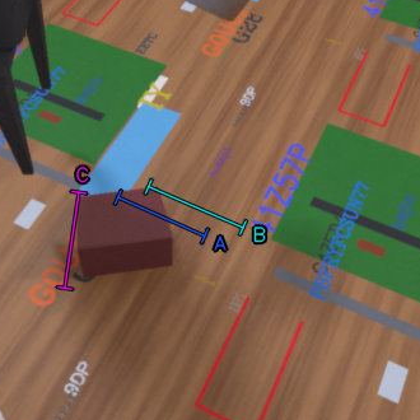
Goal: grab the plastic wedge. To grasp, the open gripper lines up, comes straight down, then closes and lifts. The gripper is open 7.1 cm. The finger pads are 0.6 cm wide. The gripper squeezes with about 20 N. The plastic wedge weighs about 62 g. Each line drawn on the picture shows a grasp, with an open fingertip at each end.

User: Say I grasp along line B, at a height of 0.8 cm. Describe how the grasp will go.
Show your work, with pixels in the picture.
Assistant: Open fingertips: (148, 186) and (243, 227)
Way in: clear.
The fingers overlap it by 0.1 cm from their tips.
They meet a corner or a slope.
That's too steep for friction to hold.
Answer: It slips out as the fingers close.
